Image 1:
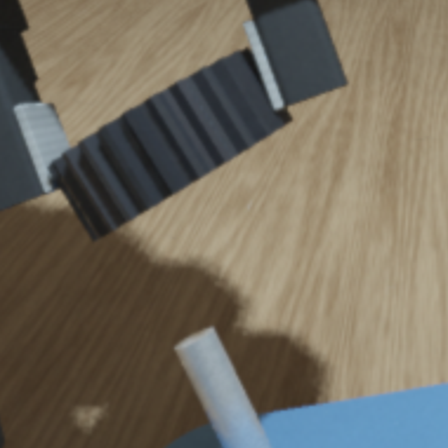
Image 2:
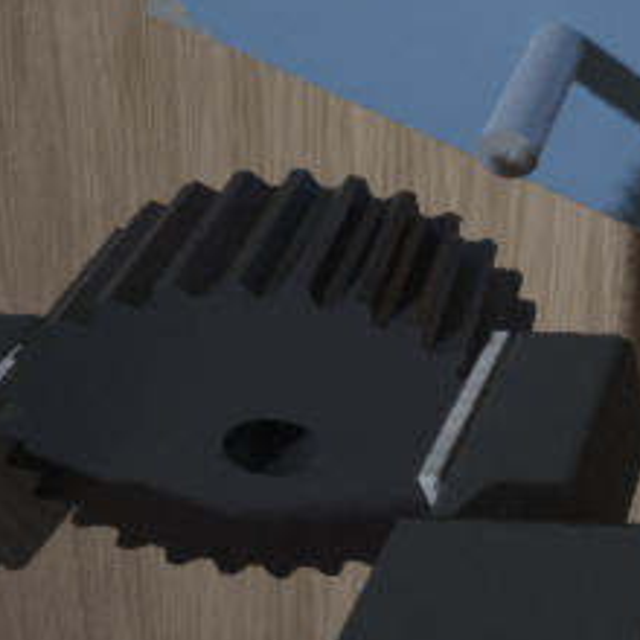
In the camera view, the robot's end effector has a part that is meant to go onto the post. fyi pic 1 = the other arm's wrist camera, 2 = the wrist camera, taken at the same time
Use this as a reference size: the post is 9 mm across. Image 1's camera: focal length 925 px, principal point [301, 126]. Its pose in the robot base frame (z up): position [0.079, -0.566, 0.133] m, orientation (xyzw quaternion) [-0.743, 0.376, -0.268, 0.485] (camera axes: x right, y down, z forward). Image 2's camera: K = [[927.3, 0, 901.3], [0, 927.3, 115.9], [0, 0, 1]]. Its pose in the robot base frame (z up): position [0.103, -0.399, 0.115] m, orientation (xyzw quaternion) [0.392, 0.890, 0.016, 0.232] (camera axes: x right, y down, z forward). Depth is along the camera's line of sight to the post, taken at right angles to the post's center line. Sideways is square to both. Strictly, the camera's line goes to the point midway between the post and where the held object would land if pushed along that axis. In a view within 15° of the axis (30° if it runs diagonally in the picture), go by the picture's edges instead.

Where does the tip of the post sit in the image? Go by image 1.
[194, 338]
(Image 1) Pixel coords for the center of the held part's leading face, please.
[194, 179]
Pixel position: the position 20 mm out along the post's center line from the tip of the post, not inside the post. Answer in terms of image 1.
[152, 253]
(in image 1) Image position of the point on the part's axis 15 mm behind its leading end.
[157, 119]
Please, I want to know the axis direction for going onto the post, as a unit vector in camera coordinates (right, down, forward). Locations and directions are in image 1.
[0.43, 0.90, 0.03]
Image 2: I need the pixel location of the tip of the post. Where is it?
[507, 155]
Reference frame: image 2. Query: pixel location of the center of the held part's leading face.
[330, 326]
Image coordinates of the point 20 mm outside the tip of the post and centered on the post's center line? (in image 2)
[464, 245]
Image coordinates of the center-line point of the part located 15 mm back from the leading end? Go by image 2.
[284, 426]
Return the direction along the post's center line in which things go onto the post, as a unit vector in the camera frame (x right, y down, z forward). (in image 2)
[-0.07, -0.56, 0.82]
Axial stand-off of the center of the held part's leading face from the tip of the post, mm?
30 mm
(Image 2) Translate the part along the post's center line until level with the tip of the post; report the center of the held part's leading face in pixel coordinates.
[417, 178]
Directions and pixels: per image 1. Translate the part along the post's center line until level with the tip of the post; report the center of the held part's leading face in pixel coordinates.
[256, 306]
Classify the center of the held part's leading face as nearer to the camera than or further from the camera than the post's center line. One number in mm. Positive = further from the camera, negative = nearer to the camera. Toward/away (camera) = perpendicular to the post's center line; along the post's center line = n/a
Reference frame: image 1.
0
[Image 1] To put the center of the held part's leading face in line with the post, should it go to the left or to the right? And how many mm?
left, 15 mm
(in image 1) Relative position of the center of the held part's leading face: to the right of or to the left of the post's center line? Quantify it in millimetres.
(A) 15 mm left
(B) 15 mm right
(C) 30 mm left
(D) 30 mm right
B
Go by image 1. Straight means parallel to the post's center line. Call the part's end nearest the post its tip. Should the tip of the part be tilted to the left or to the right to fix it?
The tip should be tilted to the left.
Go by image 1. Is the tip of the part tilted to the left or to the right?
The tip is tilted to the right.
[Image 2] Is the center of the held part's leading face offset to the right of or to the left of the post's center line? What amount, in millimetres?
left, 10 mm
